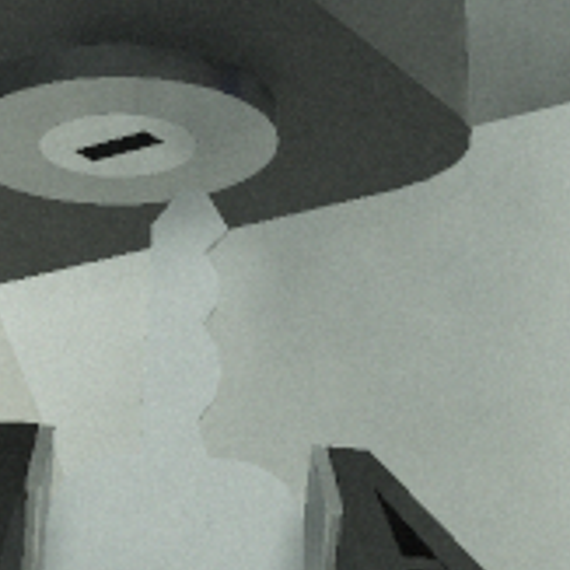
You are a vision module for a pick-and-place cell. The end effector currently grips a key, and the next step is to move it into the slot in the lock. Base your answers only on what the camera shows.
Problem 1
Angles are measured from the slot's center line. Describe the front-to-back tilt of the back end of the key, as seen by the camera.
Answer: Leaning away from the camera
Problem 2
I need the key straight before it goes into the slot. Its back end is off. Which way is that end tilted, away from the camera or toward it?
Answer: Away from the camera.
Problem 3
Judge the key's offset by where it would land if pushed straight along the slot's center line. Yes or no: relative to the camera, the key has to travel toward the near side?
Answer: Yes
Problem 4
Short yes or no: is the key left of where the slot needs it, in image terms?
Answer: No
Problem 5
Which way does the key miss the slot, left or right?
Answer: right
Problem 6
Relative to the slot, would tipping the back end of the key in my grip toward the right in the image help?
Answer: Yes
